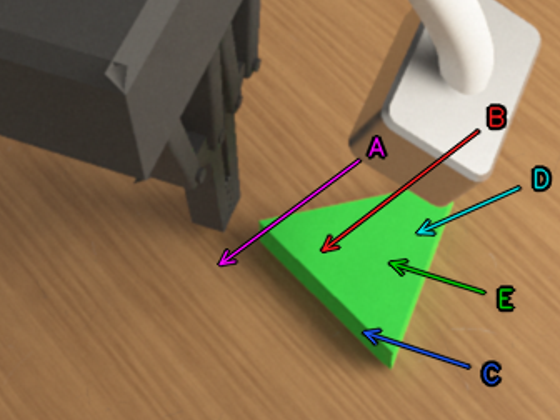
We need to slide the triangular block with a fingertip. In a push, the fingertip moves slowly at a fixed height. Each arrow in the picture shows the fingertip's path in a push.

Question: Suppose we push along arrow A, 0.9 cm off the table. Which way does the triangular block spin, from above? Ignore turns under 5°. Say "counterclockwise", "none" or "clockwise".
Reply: counterclockwise
